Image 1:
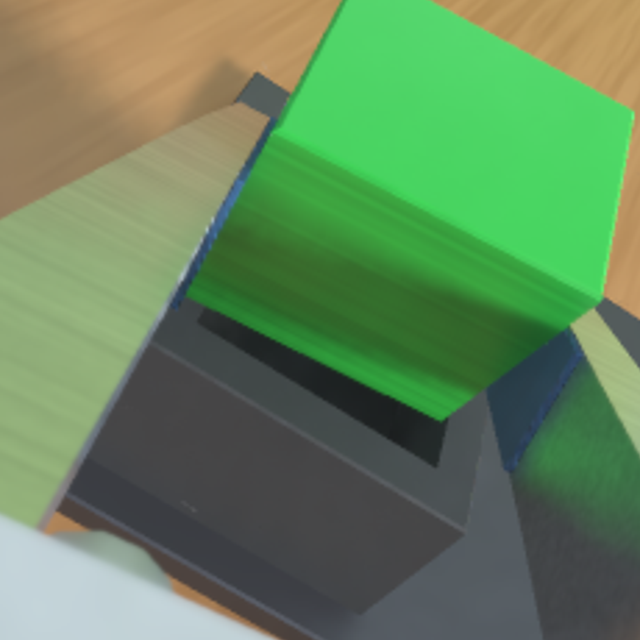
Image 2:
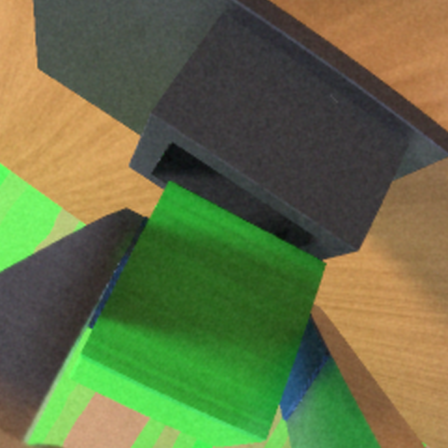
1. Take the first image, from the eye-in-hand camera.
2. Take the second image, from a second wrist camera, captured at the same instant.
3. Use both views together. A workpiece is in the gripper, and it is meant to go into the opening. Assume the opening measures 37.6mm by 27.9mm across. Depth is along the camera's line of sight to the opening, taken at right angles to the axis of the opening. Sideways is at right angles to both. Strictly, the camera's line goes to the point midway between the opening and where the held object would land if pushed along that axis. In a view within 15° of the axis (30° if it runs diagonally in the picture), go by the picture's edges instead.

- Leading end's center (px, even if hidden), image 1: [347, 275]
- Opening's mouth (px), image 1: [347, 322]
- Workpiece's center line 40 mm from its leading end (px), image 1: [474, 118]
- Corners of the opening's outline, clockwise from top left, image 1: [268, 194], [470, 322], [437, 469], [196, 322]
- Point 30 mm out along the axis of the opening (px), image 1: [461, 194]
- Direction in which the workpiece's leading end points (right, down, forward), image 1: [-0.38, 0.56, 0.74]
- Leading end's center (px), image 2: [228, 245]
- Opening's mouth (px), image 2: [229, 204]
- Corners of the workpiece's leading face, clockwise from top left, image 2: [172, 181], [323, 261], [274, 296], [145, 230]
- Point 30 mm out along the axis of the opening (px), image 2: [161, 318]
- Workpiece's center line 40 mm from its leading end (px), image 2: [157, 409]
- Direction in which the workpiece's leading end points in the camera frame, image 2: [0.35, -0.78, 0.52]
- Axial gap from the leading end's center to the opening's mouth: 8.1 mm
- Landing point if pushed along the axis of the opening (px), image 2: [246, 215]
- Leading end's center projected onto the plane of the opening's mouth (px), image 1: [320, 307]

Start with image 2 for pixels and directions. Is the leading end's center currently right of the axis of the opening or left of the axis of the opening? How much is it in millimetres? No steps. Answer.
Right, 4.5 mm

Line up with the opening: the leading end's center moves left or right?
Left

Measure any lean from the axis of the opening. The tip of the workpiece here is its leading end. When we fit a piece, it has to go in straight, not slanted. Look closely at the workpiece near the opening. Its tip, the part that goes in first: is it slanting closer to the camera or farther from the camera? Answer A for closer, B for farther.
B

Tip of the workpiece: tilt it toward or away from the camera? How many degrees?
Toward, 14°

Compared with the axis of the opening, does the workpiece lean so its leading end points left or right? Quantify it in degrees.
Left, 6 deg

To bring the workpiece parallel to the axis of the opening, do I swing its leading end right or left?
Right

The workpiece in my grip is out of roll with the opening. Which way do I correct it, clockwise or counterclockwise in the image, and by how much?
Clockwise, by 3°.

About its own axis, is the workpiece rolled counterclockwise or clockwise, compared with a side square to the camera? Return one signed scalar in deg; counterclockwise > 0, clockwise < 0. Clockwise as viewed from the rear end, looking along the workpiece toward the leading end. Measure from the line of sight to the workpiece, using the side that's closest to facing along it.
-9

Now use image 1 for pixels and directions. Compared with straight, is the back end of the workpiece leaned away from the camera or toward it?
Toward the camera

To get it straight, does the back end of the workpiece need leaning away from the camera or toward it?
Away from the camera
